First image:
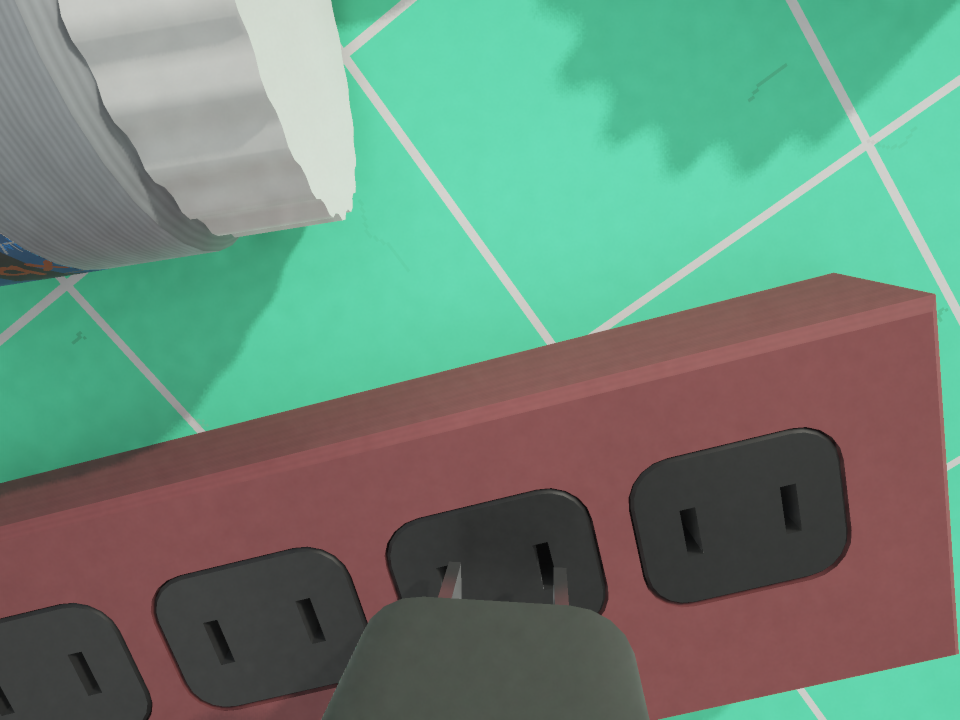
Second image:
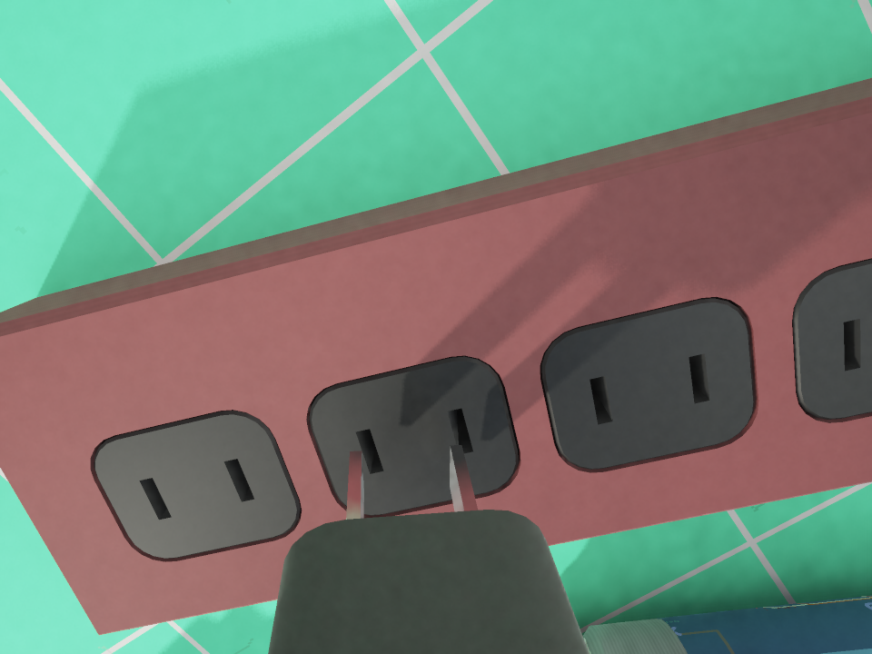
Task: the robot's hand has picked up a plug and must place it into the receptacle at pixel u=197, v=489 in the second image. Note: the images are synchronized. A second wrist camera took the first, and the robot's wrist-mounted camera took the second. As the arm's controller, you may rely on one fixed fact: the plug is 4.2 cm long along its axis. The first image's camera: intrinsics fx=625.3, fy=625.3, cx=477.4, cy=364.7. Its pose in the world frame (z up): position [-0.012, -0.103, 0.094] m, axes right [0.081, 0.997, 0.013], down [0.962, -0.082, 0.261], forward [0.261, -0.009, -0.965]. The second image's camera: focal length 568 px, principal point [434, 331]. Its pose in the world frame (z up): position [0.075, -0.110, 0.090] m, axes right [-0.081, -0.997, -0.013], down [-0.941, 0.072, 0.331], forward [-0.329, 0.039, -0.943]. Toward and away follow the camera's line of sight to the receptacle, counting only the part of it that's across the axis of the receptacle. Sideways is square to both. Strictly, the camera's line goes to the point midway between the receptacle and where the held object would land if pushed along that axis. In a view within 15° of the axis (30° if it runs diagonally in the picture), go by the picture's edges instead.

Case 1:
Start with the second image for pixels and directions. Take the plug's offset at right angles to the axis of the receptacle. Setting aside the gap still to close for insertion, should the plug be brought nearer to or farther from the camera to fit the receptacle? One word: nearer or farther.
farther

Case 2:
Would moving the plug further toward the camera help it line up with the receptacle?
No

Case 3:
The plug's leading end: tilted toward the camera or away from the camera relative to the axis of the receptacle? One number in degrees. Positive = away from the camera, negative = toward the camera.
-2

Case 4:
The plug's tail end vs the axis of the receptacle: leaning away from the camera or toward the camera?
Away

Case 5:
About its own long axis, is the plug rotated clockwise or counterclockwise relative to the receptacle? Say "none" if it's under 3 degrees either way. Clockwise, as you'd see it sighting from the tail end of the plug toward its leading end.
Clockwise

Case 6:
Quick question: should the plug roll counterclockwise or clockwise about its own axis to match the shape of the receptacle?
Counterclockwise
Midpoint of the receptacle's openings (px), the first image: [741, 520]
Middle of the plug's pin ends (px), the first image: [507, 587]
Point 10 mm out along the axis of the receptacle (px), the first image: [778, 566]
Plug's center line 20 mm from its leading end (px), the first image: [494, 701]
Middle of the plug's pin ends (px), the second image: [406, 466]
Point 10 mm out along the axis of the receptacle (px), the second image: [164, 537]
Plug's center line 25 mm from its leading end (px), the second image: [423, 640]
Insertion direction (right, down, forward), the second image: [0.01, -0.33, 0.94]
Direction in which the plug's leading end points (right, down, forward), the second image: [-0.10, -0.41, 0.91]
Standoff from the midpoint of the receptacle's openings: 4.0 mm
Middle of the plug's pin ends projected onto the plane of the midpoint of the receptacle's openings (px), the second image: [408, 450]
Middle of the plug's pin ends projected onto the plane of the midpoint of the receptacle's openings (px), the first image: [505, 568]
